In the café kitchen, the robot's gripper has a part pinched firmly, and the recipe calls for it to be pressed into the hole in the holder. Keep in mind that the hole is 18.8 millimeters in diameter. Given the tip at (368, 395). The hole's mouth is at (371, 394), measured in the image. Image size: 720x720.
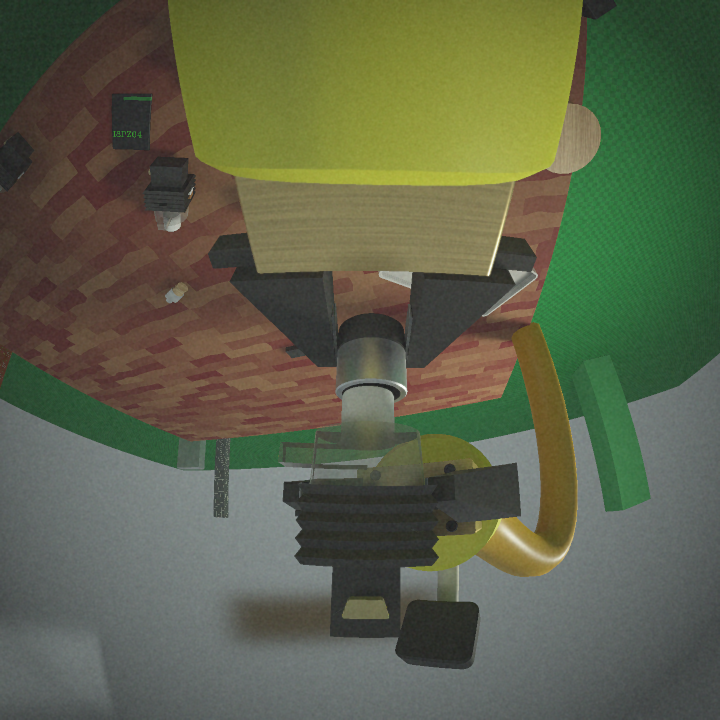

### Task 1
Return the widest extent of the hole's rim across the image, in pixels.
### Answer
59 px
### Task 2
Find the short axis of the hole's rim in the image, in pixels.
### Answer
21 px
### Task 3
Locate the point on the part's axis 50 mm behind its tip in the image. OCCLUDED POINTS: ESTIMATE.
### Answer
(366, 556)
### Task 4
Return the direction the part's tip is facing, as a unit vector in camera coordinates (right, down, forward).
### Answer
[0.02, -0.89, 0.46]
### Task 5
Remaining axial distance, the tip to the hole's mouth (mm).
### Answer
0 mm
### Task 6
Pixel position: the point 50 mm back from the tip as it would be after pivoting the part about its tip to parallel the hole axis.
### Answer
(365, 556)
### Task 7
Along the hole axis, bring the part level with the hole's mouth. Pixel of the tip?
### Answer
(368, 394)
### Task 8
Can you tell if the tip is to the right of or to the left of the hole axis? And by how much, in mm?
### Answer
Left, 1 mm
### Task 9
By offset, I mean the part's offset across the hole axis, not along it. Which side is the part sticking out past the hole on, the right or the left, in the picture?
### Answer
left
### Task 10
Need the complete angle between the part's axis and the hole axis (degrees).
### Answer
0.2 degrees
